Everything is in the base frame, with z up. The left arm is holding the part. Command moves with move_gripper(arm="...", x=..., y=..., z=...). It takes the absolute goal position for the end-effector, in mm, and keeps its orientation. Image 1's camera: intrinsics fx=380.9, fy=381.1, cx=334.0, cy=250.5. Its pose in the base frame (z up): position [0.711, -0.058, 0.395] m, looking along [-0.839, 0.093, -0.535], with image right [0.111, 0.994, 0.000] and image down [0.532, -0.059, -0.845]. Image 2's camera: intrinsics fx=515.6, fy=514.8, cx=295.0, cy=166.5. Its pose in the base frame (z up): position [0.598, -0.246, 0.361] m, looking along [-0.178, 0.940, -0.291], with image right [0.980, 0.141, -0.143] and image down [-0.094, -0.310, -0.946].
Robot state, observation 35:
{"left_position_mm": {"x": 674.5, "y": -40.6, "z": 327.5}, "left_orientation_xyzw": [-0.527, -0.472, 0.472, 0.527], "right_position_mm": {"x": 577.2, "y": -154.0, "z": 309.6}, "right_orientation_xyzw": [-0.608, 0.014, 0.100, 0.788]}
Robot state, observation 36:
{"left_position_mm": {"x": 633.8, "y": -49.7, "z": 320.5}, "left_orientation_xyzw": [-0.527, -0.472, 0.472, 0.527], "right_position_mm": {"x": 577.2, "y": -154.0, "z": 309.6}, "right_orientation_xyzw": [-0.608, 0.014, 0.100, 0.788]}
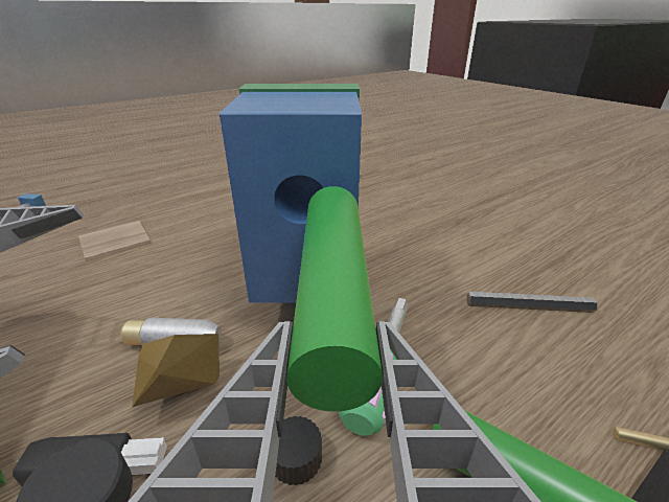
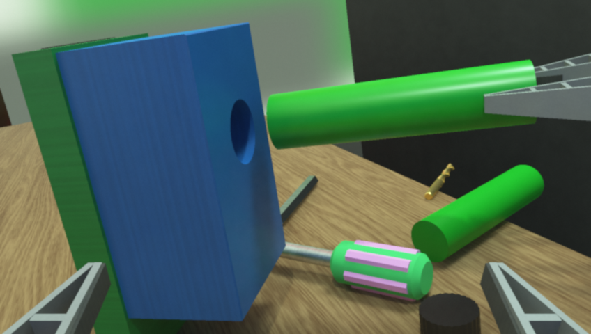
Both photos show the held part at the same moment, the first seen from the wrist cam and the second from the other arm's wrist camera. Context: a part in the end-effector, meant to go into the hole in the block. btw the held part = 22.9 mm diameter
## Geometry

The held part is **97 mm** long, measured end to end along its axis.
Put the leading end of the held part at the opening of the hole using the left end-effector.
move_gripper(arm="left", x=623.5, y=-64.1, z=321.2)
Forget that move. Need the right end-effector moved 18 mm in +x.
move_gripper(arm="right", x=595.2, y=-154.0, z=309.6)
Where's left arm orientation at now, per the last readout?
[-0.527, -0.472, 0.472, 0.527]
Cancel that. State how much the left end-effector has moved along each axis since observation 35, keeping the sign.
{"x": -40.7, "y": -9.1, "z": -7.0}
